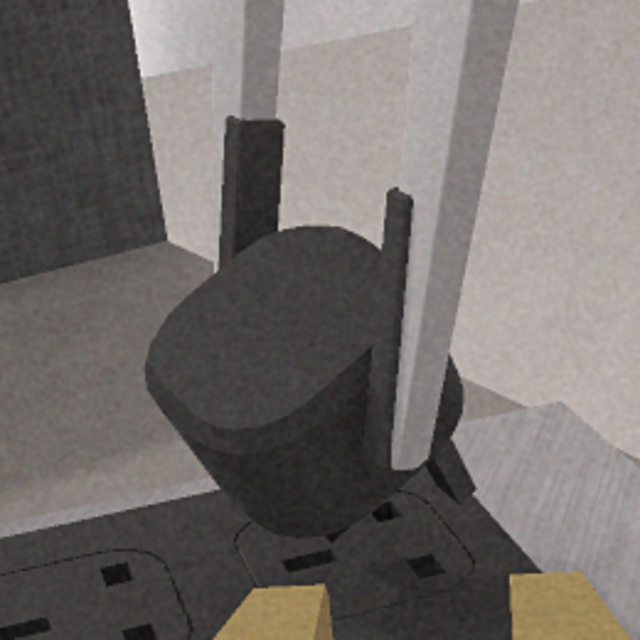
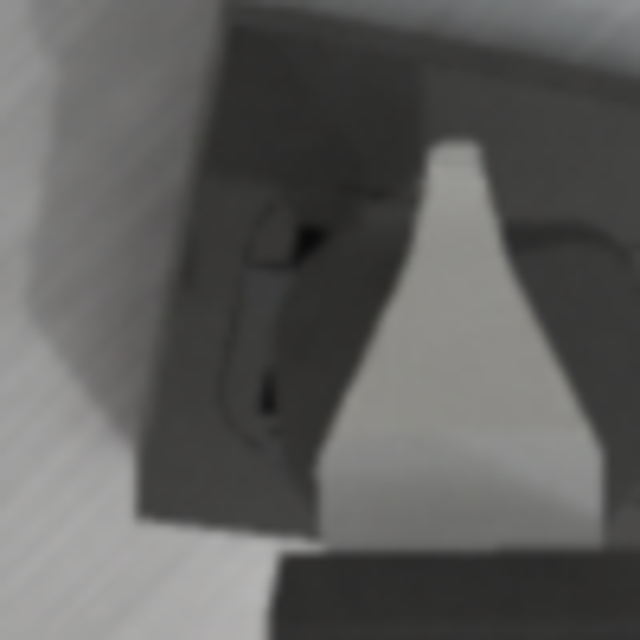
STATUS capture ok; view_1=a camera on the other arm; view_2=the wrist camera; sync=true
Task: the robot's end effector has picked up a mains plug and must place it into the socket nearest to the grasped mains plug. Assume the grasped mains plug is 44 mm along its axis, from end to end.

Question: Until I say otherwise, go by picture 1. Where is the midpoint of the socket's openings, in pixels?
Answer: (351, 550)

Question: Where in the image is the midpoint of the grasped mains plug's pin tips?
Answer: (376, 493)

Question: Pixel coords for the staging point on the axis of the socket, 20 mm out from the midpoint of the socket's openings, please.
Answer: (339, 444)

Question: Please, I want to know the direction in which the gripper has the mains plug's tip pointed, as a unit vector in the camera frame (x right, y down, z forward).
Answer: [0.28, 0.55, 0.79]

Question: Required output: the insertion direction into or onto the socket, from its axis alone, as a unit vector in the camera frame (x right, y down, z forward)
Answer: [0.06, 0.88, 0.47]

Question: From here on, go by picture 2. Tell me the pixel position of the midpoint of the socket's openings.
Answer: (359, 332)

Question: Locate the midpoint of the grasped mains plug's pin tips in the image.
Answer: (329, 354)

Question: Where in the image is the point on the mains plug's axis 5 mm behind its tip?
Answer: (349, 359)

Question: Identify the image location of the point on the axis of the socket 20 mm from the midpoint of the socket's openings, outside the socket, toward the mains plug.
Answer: (379, 392)

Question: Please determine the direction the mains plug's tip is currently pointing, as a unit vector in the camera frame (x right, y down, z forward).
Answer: [-0.58, -0.12, 0.81]

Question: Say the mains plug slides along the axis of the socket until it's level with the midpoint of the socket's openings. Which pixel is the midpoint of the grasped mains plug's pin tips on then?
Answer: (321, 327)

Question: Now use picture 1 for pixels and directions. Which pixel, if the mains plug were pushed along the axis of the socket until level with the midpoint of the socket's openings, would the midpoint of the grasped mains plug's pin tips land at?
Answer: (381, 543)

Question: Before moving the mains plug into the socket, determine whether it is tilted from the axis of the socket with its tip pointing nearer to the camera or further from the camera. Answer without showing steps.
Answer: Further

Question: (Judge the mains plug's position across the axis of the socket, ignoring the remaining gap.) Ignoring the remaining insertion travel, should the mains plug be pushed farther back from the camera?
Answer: No.

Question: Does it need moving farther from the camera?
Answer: No.

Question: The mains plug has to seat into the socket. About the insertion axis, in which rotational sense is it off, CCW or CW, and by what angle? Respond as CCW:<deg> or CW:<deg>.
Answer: CCW:14

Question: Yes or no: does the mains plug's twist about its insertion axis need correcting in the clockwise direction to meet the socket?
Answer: Yes
